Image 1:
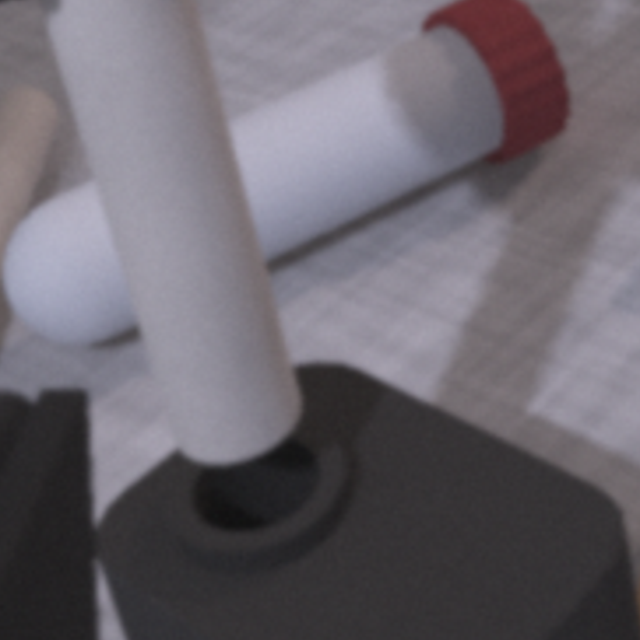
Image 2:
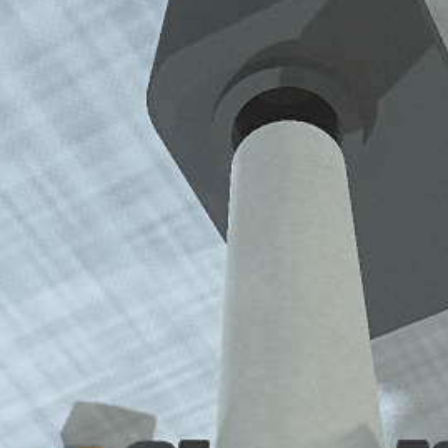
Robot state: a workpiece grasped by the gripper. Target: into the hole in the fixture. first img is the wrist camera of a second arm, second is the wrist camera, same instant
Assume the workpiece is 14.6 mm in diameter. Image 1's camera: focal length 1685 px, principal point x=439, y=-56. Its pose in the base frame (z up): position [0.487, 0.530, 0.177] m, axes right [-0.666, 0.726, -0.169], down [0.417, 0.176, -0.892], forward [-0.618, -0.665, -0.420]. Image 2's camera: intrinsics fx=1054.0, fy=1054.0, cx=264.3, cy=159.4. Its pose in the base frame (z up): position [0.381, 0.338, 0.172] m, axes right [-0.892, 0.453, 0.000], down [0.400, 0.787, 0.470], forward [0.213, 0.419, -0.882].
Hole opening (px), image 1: x=255, y=482
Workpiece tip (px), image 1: x=237, y=416
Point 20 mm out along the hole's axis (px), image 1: x=216, y=345
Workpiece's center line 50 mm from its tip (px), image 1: x=127, y=30
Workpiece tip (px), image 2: x=288, y=171
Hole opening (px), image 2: x=286, y=137
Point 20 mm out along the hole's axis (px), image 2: x=289, y=212
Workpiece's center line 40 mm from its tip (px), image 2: x=296, y=375
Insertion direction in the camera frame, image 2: [0.00, -0.47, 0.88]
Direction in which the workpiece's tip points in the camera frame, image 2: [0.00, -0.47, 0.88]
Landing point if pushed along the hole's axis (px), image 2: x=286, y=137
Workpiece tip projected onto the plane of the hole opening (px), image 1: x=256, y=482
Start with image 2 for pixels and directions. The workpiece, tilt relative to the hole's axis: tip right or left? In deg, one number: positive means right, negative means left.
0
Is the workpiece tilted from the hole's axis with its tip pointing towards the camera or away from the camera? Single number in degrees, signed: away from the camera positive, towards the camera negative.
0
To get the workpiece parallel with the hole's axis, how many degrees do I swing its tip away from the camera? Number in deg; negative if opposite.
0
